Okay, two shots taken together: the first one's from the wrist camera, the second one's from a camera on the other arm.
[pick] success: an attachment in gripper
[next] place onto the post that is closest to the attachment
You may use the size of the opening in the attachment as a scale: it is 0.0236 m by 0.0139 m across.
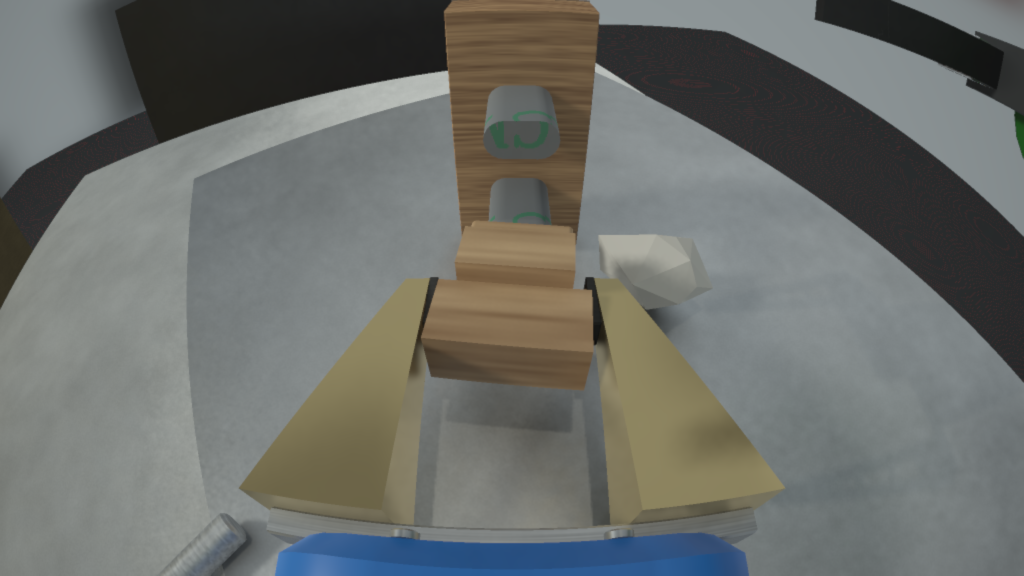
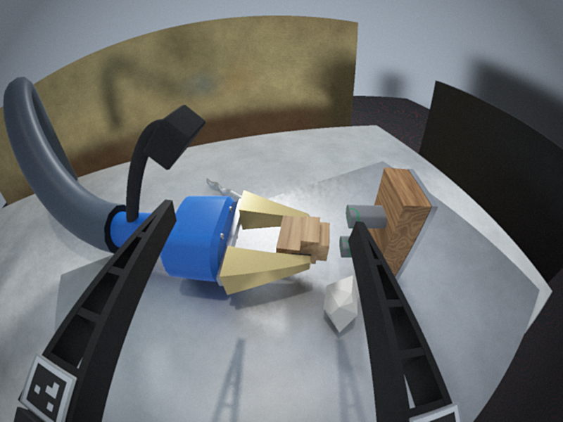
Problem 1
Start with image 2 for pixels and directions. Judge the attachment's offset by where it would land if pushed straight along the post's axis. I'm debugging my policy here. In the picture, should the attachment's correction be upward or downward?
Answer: Downward

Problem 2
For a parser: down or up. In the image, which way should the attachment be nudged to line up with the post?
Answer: down

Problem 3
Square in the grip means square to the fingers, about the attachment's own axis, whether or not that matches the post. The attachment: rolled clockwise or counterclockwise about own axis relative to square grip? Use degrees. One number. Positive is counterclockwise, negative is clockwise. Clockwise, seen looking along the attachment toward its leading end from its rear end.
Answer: 0.0

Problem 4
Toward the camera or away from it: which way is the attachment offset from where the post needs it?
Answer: Toward

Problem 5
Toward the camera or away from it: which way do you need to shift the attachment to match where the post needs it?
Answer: Away

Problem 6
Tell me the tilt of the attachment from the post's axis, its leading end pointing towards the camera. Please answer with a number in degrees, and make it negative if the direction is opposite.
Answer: +3.8

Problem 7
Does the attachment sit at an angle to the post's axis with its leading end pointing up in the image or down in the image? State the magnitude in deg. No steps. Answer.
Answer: Down, 4.5 deg

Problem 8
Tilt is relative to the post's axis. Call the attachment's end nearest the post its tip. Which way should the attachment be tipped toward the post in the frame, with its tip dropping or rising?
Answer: rising
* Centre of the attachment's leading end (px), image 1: (522, 248)
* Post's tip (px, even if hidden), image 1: (520, 240)
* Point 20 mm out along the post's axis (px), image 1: (521, 281)
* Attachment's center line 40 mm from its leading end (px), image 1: (507, 354)
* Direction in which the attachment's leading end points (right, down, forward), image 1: [0.10, -0.71, 0.69]
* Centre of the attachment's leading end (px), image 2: (328, 241)
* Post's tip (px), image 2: (341, 246)
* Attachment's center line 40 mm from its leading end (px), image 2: (283, 237)
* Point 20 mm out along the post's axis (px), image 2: (319, 246)
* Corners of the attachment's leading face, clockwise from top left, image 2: (329, 221), (329, 247), (326, 262), (327, 237)
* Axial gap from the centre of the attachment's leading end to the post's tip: 0.0128 m
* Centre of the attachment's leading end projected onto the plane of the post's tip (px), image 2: (342, 241)
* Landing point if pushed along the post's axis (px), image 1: (521, 223)

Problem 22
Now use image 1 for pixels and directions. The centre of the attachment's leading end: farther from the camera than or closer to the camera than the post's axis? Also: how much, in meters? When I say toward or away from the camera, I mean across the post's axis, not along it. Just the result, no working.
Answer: Closer, 0.0071 m

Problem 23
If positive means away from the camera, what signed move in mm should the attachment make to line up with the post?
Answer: +7.1 mm
